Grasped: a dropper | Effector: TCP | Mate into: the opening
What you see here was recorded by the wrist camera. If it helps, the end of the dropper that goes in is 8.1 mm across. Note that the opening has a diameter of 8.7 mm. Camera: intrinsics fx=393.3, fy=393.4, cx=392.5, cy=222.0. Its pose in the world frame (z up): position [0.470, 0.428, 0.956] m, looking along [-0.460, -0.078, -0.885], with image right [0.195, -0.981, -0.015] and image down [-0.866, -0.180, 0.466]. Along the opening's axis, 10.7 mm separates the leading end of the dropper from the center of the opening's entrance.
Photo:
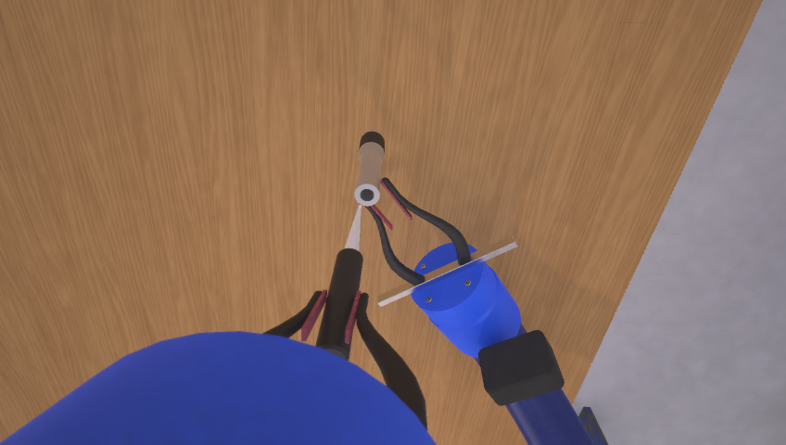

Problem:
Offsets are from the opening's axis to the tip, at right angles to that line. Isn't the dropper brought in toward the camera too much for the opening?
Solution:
No
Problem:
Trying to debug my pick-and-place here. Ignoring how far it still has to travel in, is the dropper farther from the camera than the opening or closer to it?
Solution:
Farther
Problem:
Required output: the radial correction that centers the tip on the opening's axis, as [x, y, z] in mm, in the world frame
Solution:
[2.0, -3.4, 0.0]
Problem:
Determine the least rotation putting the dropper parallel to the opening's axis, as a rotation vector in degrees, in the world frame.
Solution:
[2, 0, 0]
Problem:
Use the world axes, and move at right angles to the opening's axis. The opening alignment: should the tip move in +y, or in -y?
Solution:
-y
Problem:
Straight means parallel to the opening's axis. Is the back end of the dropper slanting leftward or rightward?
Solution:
It slants leftward.
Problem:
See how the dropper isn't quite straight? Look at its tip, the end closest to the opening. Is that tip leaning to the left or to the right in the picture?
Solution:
Right
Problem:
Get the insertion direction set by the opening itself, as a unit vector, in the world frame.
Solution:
[0.09, 0.04, -1.00]
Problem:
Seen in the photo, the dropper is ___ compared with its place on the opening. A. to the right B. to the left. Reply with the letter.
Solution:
B
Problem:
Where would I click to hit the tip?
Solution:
x=360, y=205
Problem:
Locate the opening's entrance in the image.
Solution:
x=367, y=195
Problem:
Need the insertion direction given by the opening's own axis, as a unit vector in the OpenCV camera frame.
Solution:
[0.00, -0.55, 0.84]
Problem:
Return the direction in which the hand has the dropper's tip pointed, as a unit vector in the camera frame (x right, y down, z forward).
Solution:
[0.03, -0.54, 0.84]
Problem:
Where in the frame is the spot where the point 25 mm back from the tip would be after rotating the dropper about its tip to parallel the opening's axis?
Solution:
x=356, y=229
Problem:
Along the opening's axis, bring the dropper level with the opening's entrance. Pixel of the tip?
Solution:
x=361, y=197
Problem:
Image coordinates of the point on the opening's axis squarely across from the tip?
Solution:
x=366, y=204
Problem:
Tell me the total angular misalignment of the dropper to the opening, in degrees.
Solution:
1.8
